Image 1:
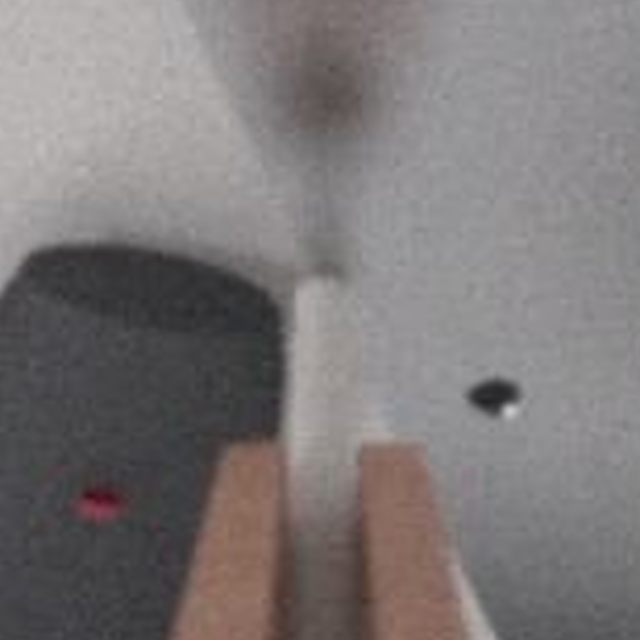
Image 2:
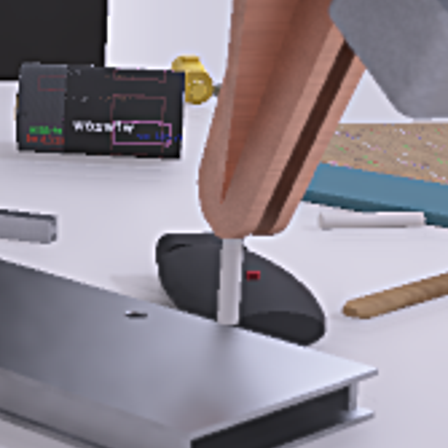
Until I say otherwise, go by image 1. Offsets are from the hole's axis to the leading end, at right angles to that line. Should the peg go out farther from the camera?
Yes
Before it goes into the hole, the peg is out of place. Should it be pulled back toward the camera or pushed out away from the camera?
Pushed out
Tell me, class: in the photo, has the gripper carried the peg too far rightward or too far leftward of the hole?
It has carried it too far leftward.
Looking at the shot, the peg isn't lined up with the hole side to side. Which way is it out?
Left
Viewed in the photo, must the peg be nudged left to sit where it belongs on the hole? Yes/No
No
